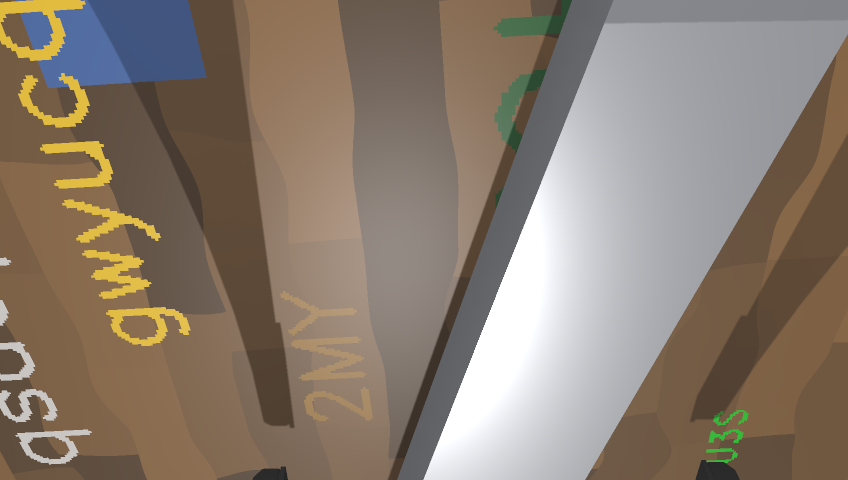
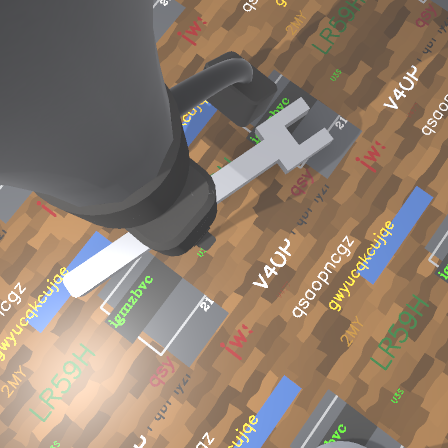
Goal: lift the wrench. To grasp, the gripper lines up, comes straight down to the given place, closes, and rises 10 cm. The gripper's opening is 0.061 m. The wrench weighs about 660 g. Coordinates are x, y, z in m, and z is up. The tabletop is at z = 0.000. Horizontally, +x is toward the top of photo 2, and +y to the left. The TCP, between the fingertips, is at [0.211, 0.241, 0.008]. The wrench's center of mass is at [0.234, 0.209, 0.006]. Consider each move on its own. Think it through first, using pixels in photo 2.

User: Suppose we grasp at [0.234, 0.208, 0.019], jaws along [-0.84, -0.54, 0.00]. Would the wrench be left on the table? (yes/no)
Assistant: Open fingertips: [189, 162] and [227, 221]
Their height above the table: 0.019 m
Way in: clear.
Between the pads: nothing. They close 0.007 m short of it.
Answer: yes

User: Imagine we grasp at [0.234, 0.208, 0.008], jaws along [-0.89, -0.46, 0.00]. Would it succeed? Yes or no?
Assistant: Open fingertips: [193, 164] and [224, 224]
Their height above the table: 0.008 m
Way in: clear.
The fingers overlap it by 0.005 m from their tips.
Width at the pads: 0.022 m
Once gripped, the pads press on it about 10° from head-on.
Weight: about 660 g
Center of mass: [207, 194], 0.001 m horizontally from the middle of where it's gripped
The pads can hold that.
Answer: Yes

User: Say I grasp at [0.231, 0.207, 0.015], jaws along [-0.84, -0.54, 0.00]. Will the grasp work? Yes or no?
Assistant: Open fingertips: [190, 167] and [228, 225]
Their height above the table: 0.015 m
Way in: clear.
Between the pads: nothing. They close 0.002 m short of it.
Answer: No

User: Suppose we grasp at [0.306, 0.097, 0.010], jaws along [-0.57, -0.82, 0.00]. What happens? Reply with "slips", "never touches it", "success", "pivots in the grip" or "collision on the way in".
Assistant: Open fingertips: [303, 97] and [360, 133]
Their height above the table: 0.010 m
Way in: a finger hits the wrench at [301, 96].
Answer: collision on the way in
